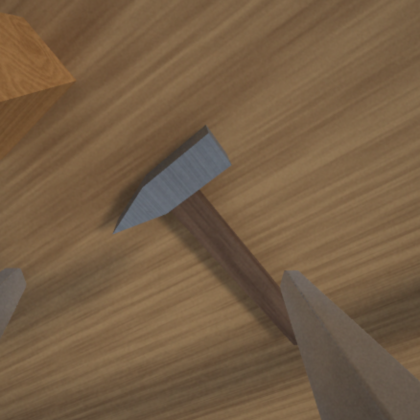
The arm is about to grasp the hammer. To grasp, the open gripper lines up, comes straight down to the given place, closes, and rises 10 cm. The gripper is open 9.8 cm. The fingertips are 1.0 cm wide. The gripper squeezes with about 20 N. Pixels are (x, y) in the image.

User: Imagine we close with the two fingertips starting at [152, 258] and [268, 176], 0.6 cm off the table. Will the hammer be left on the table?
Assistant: No.
